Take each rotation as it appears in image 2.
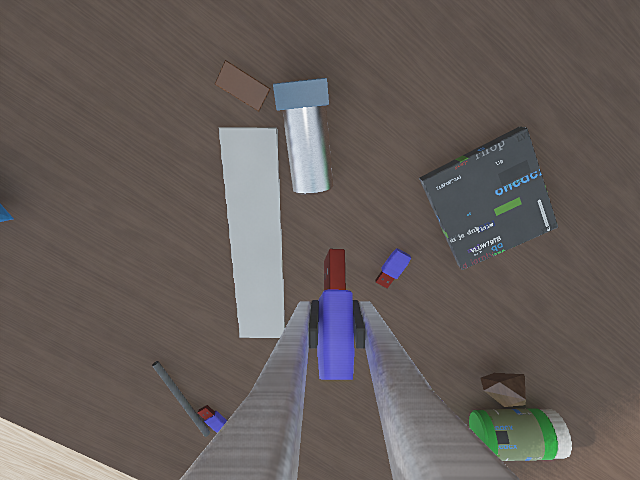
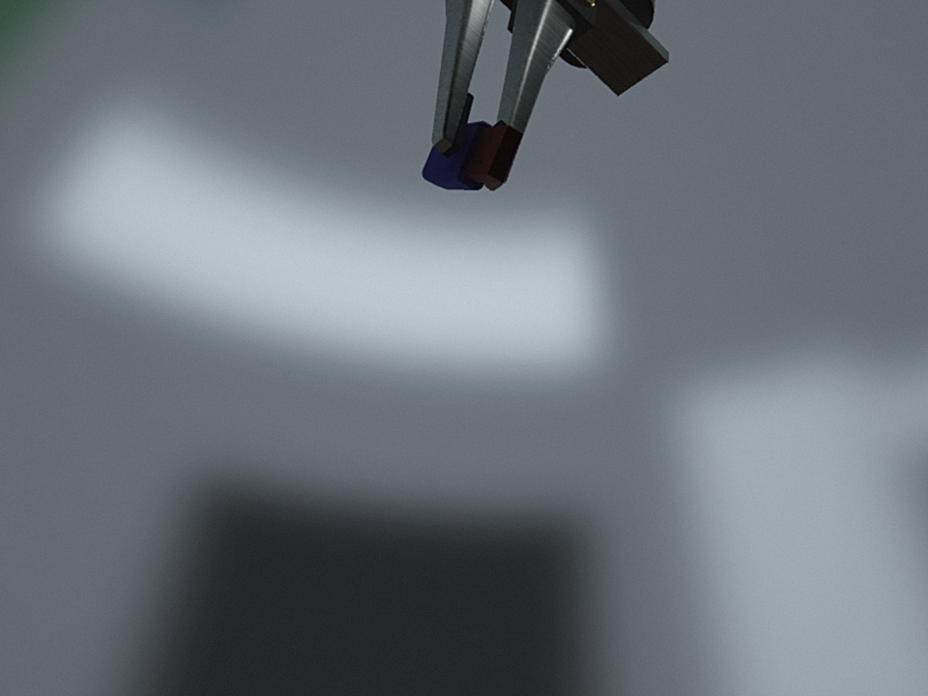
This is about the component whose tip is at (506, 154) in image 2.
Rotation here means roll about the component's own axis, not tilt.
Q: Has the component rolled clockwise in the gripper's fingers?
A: no
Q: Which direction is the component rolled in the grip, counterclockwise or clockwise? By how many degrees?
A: 8° counterclockwise
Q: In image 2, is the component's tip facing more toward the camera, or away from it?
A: toward
